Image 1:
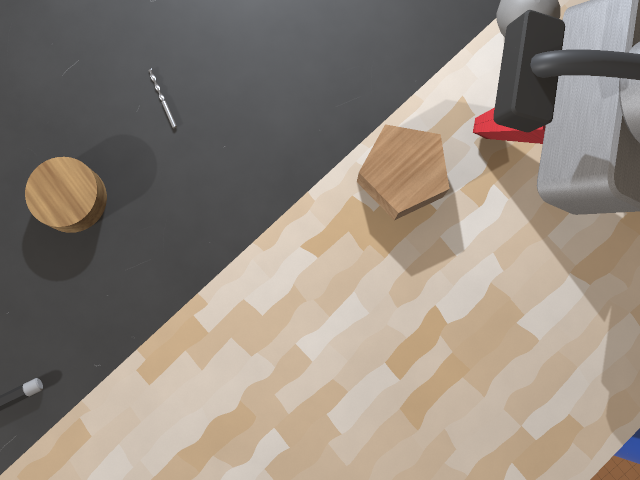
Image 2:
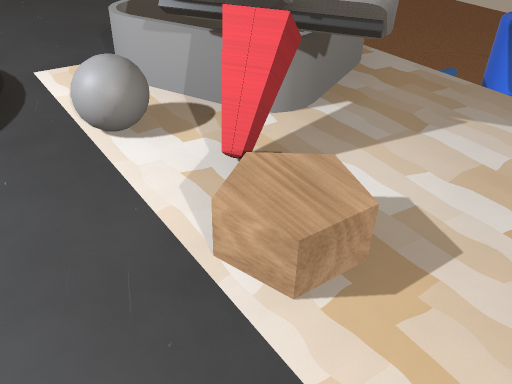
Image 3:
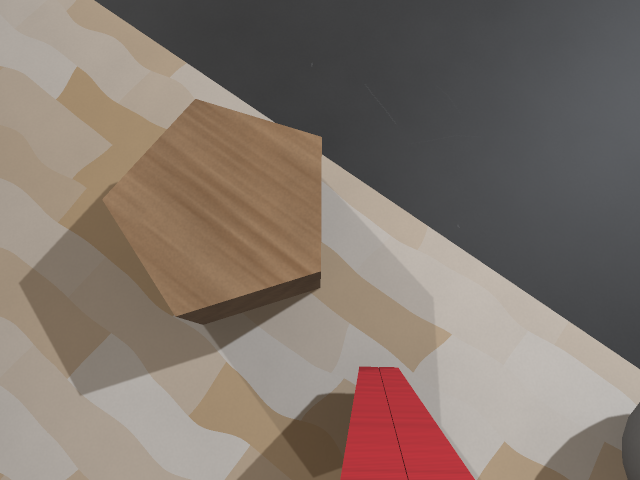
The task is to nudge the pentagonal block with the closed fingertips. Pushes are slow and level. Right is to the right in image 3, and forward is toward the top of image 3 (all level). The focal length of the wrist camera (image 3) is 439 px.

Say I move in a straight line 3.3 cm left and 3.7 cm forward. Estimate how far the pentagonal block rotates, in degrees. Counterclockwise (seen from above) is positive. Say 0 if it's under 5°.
0
